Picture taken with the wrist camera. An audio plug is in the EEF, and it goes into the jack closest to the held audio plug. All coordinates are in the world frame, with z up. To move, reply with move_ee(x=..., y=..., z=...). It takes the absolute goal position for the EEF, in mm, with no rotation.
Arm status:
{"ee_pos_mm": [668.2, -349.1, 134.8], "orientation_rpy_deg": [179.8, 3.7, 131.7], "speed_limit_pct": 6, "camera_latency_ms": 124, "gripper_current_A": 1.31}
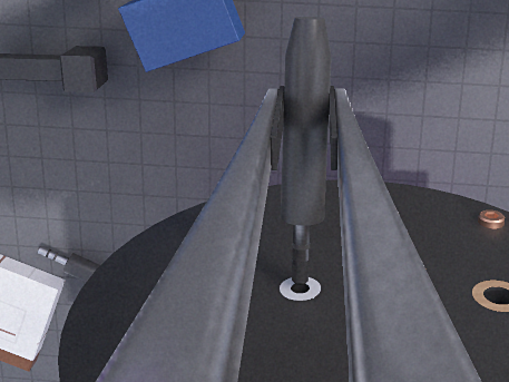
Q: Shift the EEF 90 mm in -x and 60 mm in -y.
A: move_ee(x=578.2, y=-409.1, z=134.8)
